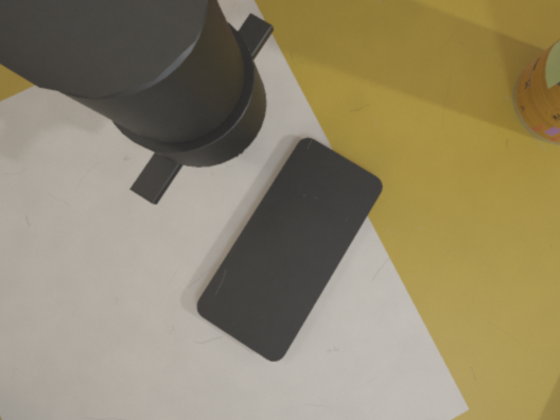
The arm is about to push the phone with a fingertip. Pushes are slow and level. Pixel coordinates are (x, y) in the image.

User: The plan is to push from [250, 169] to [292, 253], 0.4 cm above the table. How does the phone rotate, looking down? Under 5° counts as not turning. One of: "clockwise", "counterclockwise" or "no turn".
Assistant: no turn
